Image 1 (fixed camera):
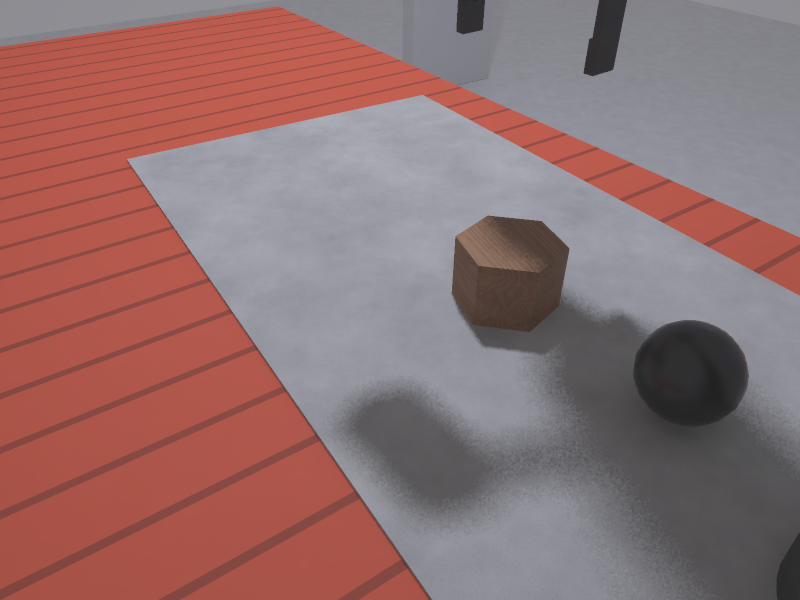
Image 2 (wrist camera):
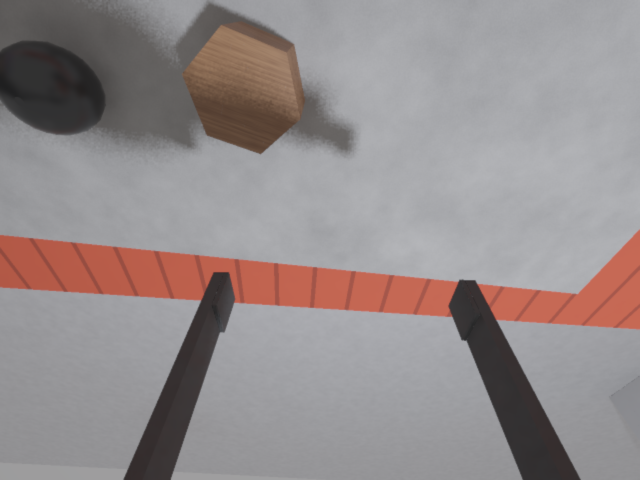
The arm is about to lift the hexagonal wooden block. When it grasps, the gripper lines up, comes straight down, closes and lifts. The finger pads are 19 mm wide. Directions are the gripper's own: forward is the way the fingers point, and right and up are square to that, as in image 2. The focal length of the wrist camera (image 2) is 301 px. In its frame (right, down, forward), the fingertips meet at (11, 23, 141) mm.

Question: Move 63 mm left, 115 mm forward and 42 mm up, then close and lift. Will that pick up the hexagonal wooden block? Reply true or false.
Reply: true
